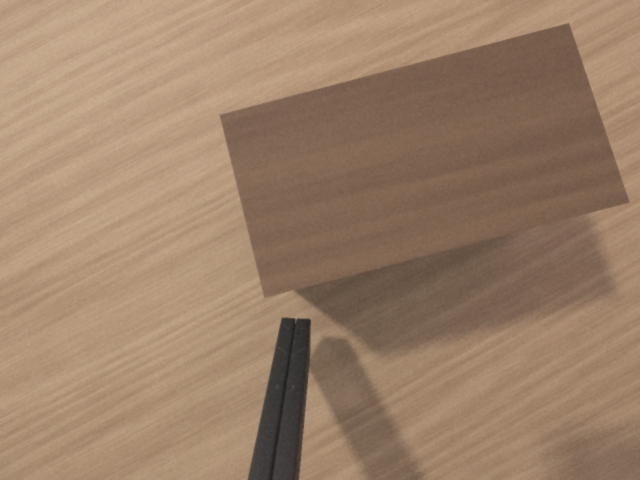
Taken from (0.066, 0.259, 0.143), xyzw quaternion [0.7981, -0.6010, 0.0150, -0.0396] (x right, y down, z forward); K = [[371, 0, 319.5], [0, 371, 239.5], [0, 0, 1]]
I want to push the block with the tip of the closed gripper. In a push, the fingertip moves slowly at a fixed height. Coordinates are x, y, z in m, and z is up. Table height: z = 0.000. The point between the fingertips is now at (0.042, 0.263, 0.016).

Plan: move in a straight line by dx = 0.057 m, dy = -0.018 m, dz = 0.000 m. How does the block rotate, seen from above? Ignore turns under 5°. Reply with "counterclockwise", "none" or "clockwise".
clockwise
